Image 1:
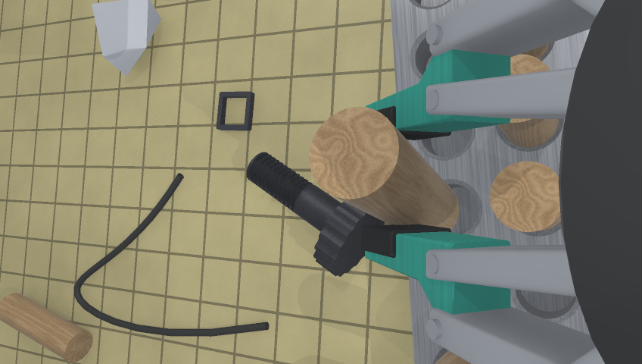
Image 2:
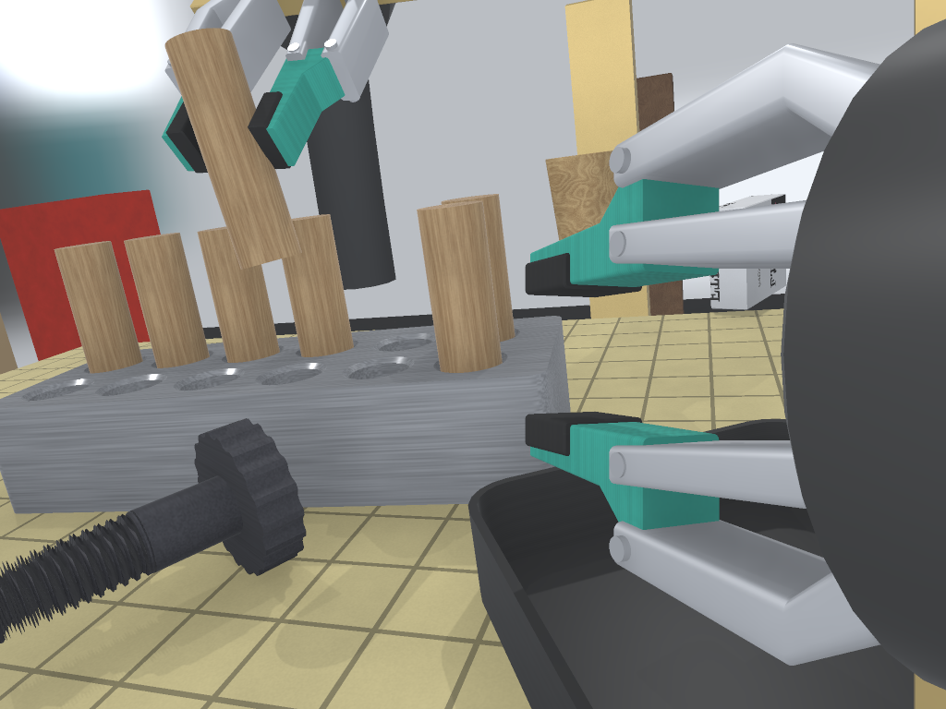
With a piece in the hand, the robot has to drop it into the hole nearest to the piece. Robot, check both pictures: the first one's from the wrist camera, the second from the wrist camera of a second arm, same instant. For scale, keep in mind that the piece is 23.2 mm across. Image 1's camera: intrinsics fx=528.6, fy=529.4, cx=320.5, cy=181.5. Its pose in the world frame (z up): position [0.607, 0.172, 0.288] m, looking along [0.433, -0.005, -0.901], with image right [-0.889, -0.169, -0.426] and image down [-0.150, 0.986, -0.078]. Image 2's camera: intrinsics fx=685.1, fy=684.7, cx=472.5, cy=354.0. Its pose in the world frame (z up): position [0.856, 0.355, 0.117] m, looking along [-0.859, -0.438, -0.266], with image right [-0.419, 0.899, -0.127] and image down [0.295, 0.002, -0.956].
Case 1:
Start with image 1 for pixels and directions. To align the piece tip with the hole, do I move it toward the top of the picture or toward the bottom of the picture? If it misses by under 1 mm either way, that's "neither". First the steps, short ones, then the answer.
Tip at [428, 209], hole at [450, 209]
Gap along the axis ≈ 44.3 mm
Pushed straight in, it lands at [452, 212]
Its miss has a component of 3.0 px toward the bottom of the picture
Scale that way ≈ 2.22 px/mm
Offset = 3.0 / 2.22 = 1.4 mm
Answer: Up
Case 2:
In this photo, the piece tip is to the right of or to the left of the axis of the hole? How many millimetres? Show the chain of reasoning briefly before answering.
Tip at [428, 209], hole at [450, 209]
Gap along the axis ≈ 44.3 mm
Pushed straight in, it lands at [452, 212]
Its miss has a component of 1.2 px right
Scale that way ≈ 2.23 px/mm
Offset = 1.2 / 2.23 = 0.5 mm
Answer: 0.5 mm right
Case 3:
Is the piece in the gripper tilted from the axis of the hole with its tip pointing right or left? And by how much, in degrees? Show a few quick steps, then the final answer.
Tip at [428, 209]
50 mm back along its center line: [388, 179]
If it were straight, that would be at [386, 204]
The difference has a component of 2.4 px right
At about 3.29 px/mm, that's 2.4 / 3.29 = 0.7 mm
Its rear end leans asin(0.7 / 50) = 1° that way, so its tip points left
Answer: 1° left
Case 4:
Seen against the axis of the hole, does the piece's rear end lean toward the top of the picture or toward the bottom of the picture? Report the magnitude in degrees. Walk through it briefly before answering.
Tip at [428, 209]
50 mm back along its center line: [388, 179]
If it were straight, that would be at [386, 204]
The difference has a component of 24.5 px toward the top of the picture
At about 3.43 px/mm, that's 24.5 / 3.43 = 7.1 mm
Its rear end leans asin(7.1 / 50) = 8° that way, so its tip points toward the bottom of the picture
Answer: 8° up
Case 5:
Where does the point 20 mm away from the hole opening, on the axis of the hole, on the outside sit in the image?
[440, 208]
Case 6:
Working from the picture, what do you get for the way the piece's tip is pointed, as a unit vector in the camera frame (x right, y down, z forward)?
[0.41, 0.22, 0.89]
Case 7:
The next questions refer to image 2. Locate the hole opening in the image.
[291, 373]
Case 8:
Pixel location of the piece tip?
[272, 261]
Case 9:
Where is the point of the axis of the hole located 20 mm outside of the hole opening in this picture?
[281, 324]
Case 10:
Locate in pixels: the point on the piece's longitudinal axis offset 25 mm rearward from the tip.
[250, 195]
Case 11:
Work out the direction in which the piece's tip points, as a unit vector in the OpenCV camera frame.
[0.26, 0.94, 0.21]
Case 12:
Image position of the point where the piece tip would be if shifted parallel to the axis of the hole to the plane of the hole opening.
[295, 372]
